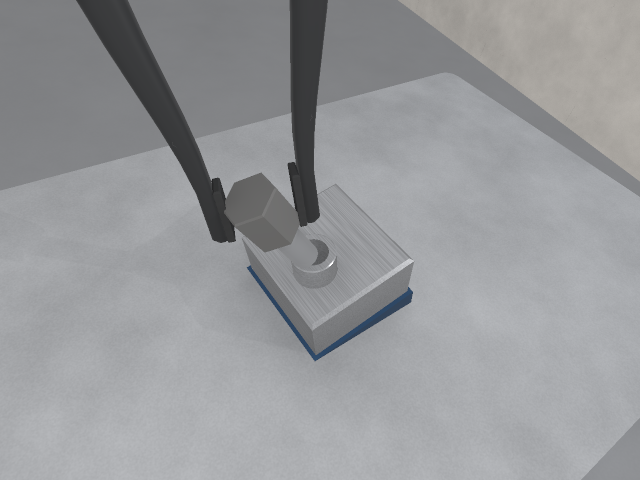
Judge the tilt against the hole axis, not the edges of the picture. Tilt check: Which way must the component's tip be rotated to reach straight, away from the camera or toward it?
The tip must be rotated 4° toward the camera.

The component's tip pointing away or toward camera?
away

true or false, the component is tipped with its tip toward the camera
false

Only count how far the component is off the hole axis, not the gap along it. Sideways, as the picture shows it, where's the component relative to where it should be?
Too far left

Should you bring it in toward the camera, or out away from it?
Out away from it

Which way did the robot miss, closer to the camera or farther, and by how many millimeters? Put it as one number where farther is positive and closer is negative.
-2.3 mm

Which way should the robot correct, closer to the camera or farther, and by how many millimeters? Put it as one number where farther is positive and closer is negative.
+2.3 mm

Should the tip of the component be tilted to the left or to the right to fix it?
The tip should be tilted to the left.

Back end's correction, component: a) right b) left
a
